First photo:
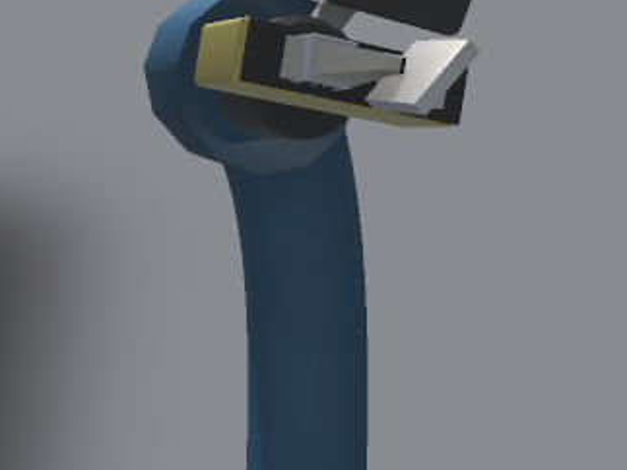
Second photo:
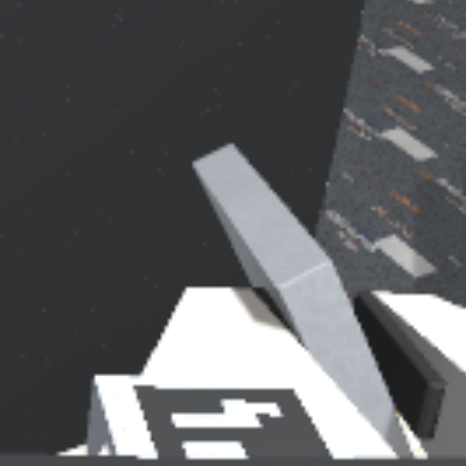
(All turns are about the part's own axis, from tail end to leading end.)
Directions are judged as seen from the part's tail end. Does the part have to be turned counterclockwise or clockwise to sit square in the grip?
clockwise
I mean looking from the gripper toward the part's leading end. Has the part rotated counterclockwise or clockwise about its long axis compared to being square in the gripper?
counterclockwise
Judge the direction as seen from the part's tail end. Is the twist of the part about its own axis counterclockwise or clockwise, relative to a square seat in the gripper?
counterclockwise
